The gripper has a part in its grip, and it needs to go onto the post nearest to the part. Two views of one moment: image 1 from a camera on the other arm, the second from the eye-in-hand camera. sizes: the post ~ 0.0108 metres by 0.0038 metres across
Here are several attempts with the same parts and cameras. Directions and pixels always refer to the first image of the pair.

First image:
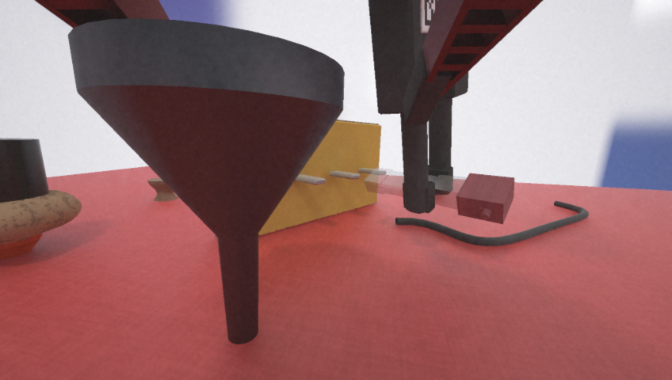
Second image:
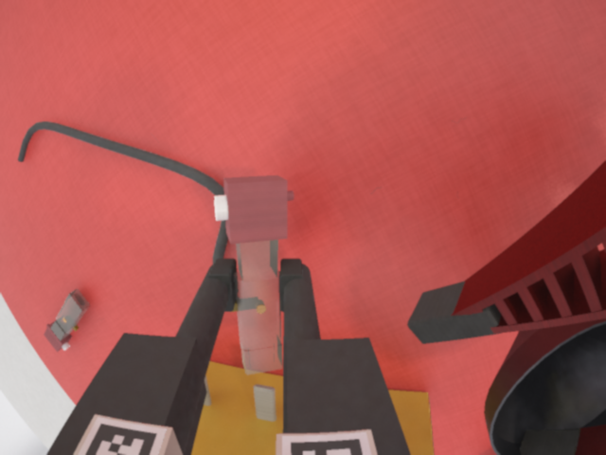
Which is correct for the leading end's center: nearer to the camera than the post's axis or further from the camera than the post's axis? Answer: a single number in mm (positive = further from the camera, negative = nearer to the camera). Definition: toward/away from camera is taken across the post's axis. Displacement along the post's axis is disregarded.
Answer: 0.0
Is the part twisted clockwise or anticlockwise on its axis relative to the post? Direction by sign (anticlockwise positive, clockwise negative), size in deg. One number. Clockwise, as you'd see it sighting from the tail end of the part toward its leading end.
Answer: 31.4

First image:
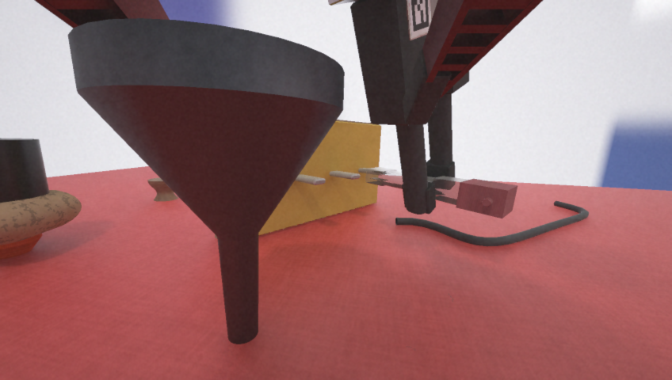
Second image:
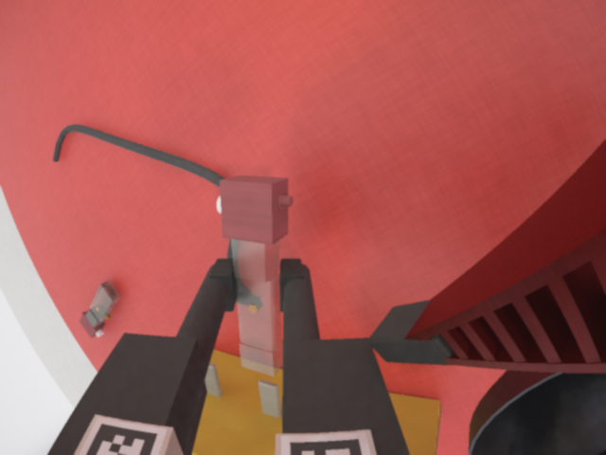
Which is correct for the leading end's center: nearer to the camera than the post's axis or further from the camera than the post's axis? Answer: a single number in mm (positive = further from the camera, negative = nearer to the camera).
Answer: -0.8
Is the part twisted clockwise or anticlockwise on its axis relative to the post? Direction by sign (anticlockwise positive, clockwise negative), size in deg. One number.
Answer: 0.1

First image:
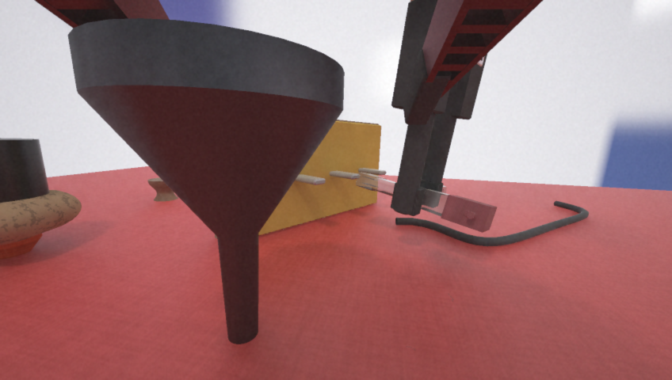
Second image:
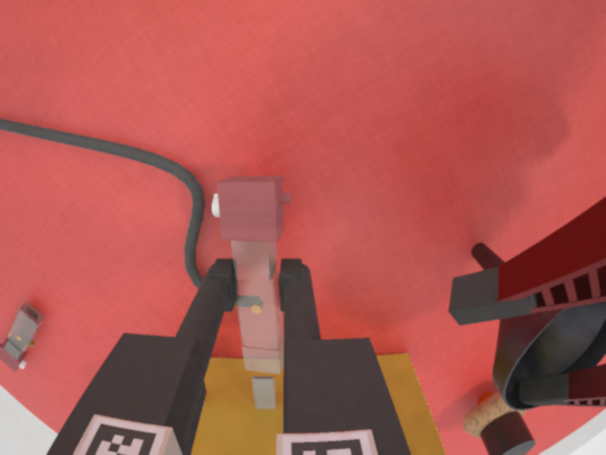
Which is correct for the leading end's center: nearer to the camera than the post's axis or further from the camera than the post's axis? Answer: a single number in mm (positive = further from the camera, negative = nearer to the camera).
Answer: -1.2
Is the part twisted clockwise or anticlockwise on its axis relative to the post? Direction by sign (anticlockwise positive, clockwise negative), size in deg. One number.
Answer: -10.8

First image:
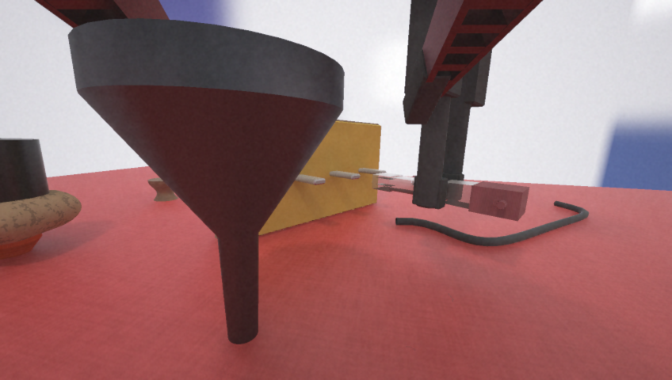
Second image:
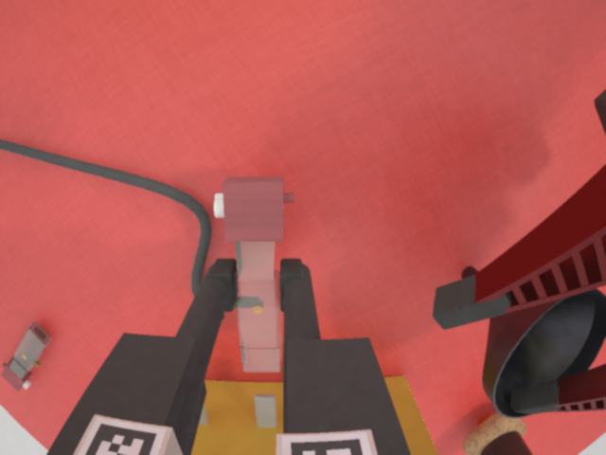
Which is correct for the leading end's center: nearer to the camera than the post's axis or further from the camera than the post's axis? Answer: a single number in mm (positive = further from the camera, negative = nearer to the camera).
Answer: 0.0
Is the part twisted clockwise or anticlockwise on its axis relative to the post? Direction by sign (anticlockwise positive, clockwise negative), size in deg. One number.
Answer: 0.0
